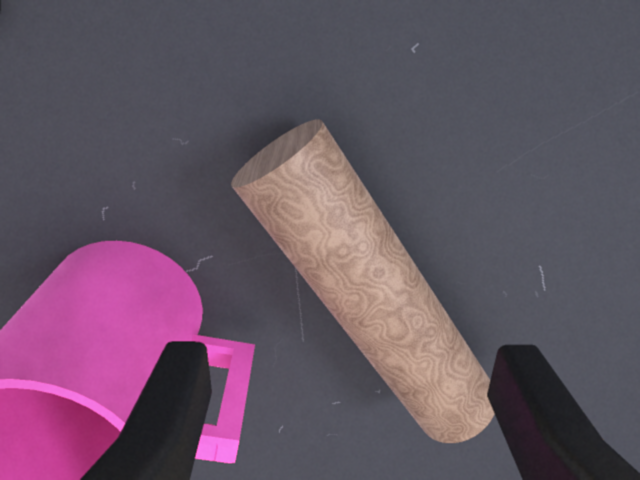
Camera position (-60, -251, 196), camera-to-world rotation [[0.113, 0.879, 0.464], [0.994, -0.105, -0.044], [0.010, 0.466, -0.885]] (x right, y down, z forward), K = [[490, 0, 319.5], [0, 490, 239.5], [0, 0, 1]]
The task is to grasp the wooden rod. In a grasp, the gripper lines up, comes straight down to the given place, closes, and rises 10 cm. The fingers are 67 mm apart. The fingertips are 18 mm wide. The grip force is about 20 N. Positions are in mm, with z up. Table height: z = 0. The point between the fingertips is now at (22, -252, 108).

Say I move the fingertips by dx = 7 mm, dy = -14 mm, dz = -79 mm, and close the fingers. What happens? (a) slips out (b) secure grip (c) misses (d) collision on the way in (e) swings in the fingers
d
